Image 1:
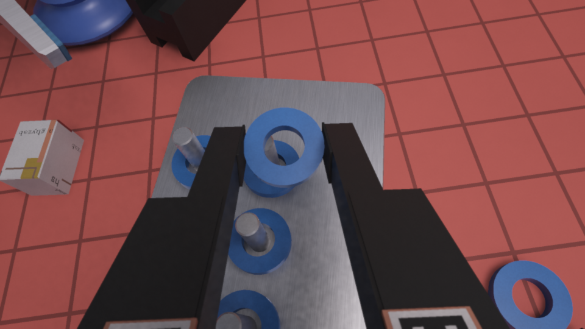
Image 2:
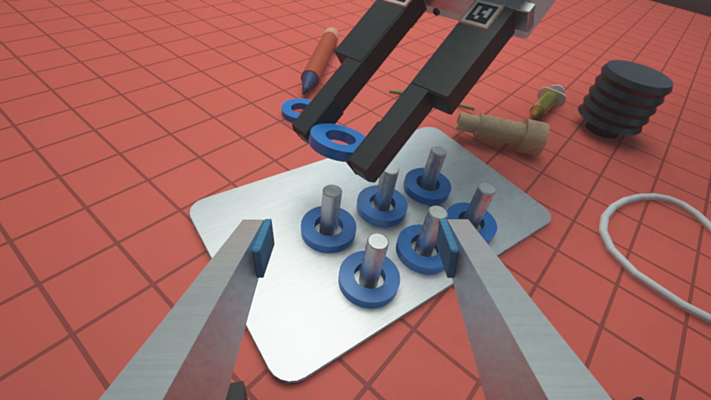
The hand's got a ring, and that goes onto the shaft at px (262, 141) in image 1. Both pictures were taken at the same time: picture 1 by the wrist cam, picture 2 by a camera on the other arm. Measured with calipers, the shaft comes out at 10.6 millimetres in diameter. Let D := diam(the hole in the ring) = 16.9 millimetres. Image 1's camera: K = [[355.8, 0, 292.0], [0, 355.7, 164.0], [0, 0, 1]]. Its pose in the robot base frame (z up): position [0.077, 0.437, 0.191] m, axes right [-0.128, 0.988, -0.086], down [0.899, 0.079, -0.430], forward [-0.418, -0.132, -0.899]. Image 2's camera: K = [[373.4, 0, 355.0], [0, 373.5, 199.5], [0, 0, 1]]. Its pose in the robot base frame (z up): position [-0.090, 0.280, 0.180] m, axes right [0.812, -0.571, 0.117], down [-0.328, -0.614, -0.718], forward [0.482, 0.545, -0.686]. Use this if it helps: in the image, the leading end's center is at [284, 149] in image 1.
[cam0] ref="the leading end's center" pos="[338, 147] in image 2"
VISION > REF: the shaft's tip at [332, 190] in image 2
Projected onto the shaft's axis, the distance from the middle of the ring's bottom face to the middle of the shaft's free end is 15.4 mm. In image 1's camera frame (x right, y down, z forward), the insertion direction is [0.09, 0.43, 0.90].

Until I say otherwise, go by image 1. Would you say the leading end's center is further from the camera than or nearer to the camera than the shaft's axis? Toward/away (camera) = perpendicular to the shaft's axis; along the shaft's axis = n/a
Nearer
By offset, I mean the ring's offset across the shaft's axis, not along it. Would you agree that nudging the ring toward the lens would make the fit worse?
Yes
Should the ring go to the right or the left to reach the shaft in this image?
The left
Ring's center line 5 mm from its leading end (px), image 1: [283, 146]
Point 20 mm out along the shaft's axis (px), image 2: [335, 160]
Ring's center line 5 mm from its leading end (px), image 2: [340, 139]
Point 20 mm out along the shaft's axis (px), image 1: [254, 118]
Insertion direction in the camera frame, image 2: [-0.12, 0.72, 0.69]
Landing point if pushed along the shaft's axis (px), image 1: [288, 165]
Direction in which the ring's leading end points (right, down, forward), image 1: [0.04, 0.23, 0.97]
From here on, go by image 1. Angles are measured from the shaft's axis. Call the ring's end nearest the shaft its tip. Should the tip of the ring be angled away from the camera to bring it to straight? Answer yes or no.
no
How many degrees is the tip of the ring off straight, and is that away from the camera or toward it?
12°, away from the camera
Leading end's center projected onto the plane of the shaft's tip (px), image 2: [336, 169]
